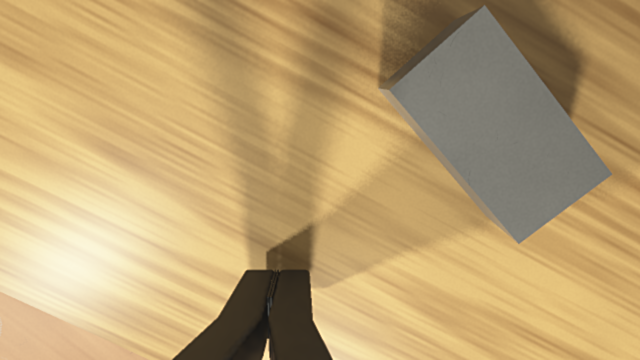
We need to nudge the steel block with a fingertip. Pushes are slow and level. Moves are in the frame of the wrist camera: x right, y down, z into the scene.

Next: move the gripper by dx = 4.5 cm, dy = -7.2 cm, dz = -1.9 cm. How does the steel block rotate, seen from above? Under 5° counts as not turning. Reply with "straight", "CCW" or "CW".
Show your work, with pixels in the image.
The push goes from [277, 289] to [432, 49].
In the image, it goes mostly up.
The center of mass is at [485, 127]. Projected to the push's height, it's at [479, 125].
The push's line passes left of the center of mass.
Pushing up, left of the center of mass, turns it clockwise.
Answer: CW

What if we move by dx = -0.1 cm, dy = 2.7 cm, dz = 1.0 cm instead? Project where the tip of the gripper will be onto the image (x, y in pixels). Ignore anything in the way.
[278, 358]

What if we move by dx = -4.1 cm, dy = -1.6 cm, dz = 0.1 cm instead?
[153, 239]

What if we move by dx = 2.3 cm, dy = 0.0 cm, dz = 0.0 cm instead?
[347, 289]

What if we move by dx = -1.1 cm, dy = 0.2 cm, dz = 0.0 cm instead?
[243, 294]
